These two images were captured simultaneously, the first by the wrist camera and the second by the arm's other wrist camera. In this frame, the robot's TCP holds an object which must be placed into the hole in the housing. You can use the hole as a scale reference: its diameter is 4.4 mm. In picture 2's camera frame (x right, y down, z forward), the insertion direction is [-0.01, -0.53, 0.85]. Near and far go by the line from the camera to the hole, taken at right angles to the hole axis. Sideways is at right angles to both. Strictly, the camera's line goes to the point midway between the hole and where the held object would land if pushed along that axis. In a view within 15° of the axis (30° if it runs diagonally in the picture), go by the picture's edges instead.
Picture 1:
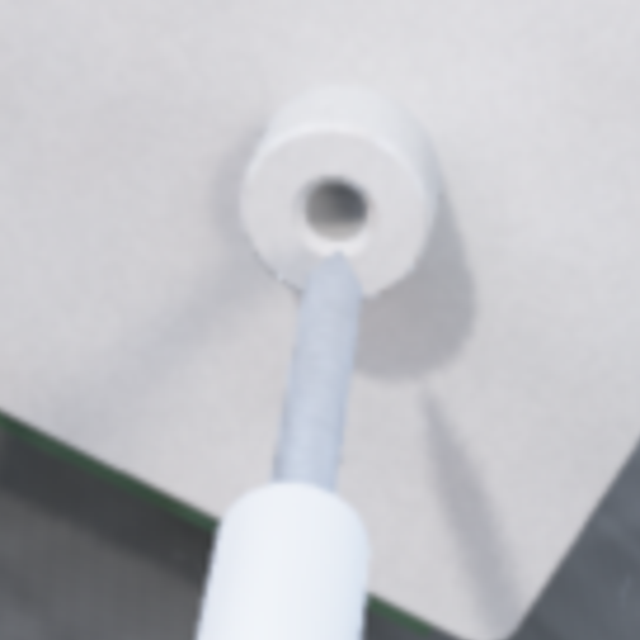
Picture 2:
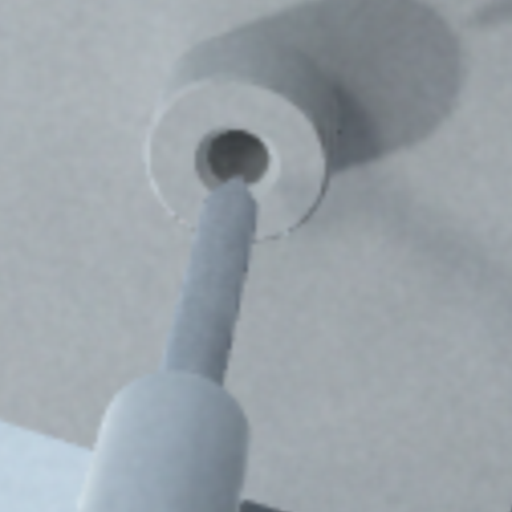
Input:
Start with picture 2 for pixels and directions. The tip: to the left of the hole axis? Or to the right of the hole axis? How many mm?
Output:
0.3 mm right

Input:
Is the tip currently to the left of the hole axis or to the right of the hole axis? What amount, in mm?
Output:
0.3 mm right

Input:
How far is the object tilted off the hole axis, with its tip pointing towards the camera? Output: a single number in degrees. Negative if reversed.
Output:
-4.0

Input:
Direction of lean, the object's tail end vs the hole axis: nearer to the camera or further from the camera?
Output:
nearer
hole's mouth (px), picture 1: (334, 216)
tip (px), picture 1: (338, 253)
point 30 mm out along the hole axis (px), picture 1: (267, 414)
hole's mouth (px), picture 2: (237, 163)
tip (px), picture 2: (237, 179)
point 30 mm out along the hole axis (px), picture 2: (182, 379)
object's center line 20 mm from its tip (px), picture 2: (208, 302)
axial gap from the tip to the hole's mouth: 4.6 mm
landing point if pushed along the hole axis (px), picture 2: (245, 151)
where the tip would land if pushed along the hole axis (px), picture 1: (347, 227)
